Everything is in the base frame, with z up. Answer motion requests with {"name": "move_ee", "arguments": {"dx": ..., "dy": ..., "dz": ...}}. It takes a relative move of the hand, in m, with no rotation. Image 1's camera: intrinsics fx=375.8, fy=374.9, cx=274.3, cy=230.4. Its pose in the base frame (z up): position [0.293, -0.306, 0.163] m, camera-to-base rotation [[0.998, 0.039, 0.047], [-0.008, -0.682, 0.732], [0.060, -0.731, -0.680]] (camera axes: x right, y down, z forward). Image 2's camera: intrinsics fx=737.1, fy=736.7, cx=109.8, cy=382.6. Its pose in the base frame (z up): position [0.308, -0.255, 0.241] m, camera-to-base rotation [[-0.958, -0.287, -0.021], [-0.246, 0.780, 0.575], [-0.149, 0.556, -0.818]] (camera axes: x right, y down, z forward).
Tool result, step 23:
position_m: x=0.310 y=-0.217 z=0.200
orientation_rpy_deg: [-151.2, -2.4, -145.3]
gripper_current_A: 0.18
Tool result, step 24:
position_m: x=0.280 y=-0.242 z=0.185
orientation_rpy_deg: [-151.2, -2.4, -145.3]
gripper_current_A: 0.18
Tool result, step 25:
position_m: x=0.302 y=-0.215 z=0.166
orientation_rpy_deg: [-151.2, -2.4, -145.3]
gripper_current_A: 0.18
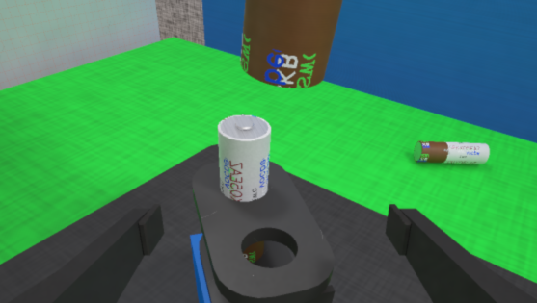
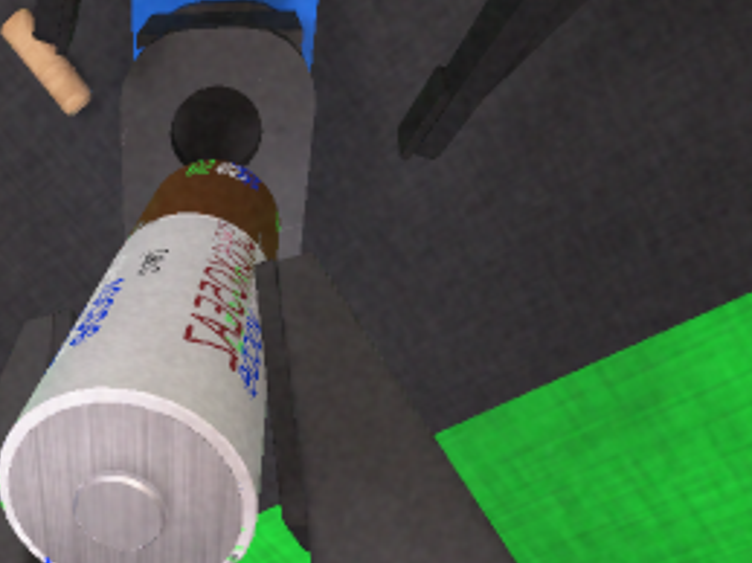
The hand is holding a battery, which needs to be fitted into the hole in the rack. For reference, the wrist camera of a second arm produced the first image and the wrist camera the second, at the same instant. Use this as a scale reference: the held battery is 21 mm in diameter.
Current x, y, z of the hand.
x=0.302 y=-0.215 z=0.166

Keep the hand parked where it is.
{"name": "move_ee", "arguments": {"dx": 0.000, "dy": 0.000, "dz": 0.000}}

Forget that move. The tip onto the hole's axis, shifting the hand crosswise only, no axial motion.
{"name": "move_ee", "arguments": {"dx": 0.000, "dy": 0.004, "dz": 0.000}}
